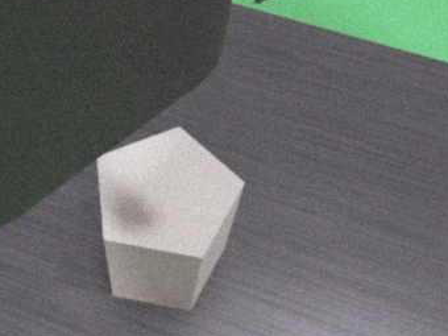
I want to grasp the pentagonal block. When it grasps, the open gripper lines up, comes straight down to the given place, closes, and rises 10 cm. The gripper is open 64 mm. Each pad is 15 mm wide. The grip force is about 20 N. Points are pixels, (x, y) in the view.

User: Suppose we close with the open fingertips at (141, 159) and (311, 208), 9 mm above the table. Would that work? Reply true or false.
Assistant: false
